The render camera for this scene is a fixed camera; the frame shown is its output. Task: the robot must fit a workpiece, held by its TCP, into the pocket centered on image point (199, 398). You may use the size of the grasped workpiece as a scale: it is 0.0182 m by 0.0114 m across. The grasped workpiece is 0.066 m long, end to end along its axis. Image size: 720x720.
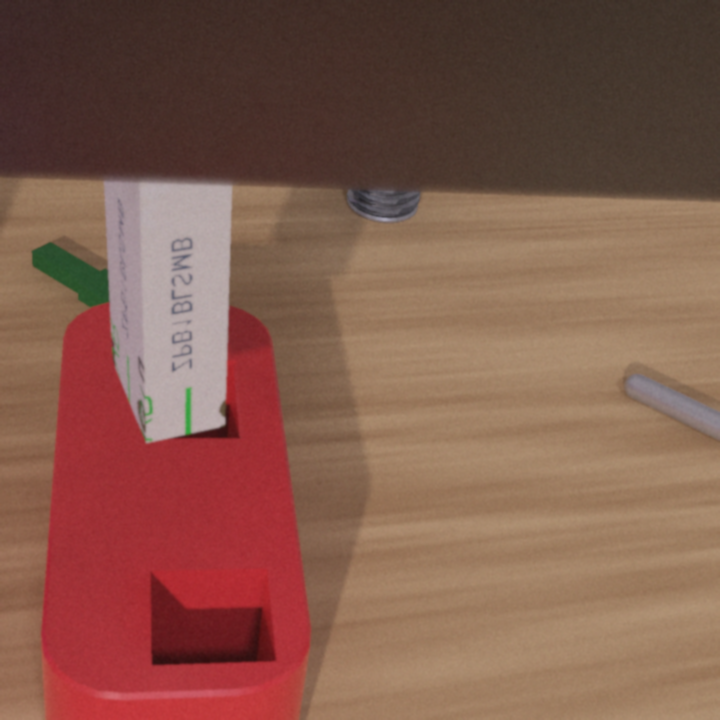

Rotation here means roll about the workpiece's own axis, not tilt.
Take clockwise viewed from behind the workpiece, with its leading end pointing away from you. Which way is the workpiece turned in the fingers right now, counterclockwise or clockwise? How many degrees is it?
Counterclockwise, 15.4°
